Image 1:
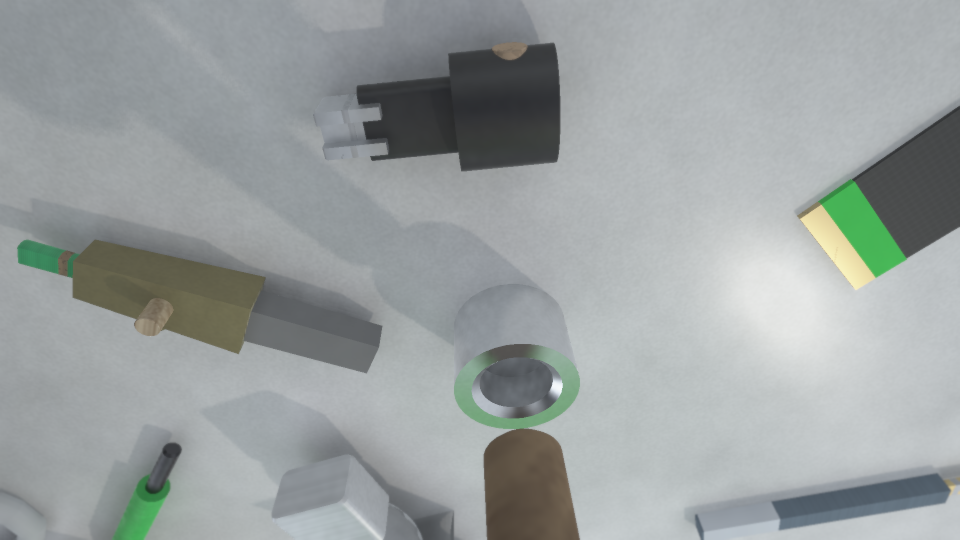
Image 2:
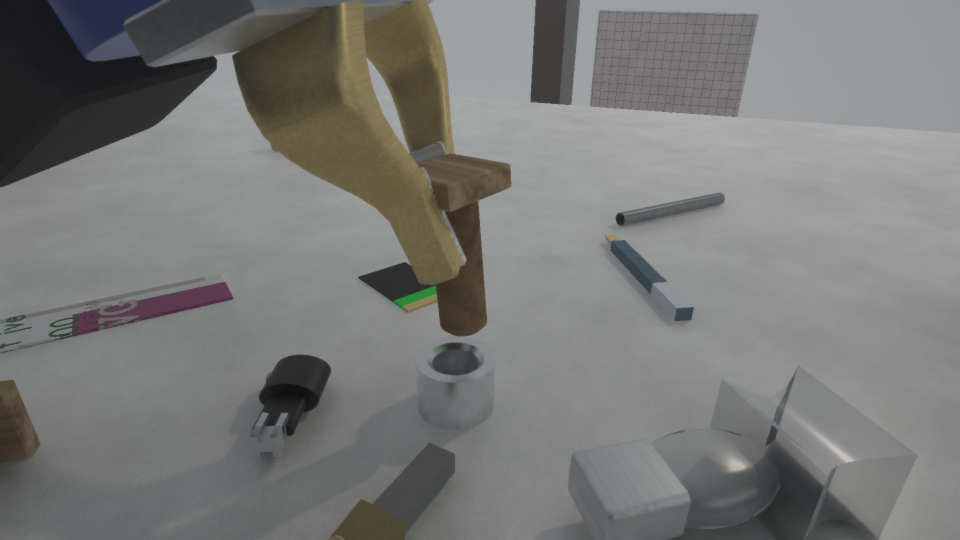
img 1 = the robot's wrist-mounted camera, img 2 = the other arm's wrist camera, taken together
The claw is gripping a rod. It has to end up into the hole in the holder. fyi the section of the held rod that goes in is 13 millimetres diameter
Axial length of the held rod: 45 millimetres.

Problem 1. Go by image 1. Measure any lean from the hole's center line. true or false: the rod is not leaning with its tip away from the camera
false
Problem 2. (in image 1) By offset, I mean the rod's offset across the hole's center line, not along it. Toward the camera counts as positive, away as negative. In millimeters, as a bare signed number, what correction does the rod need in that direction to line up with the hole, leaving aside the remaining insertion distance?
2.4
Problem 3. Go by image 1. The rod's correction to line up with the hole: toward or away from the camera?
Toward
